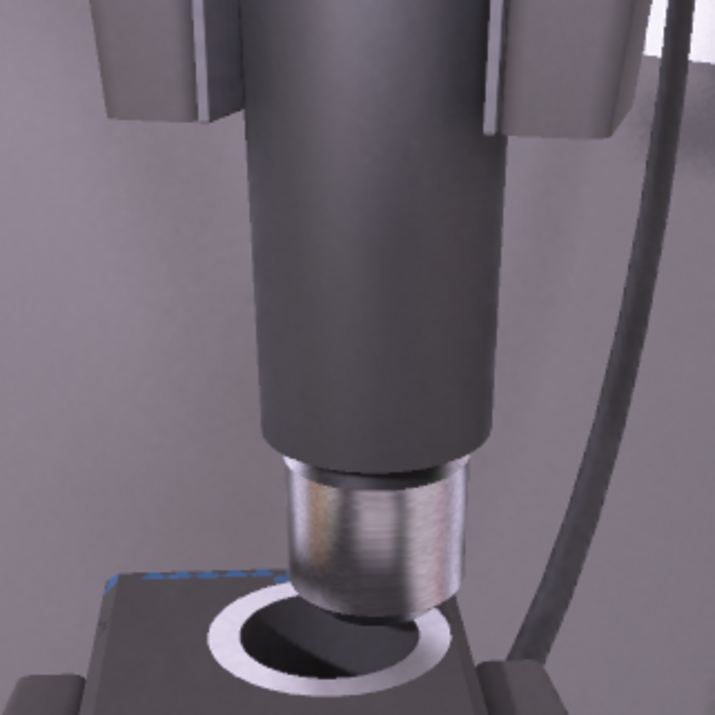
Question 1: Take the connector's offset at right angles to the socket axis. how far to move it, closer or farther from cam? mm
closer, 1.8 mm
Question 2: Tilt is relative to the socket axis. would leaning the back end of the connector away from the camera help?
yes
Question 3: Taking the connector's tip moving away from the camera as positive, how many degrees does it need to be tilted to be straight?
-2°
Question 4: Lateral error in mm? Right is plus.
3.7 mm
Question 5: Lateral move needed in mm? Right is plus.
-3.7 mm
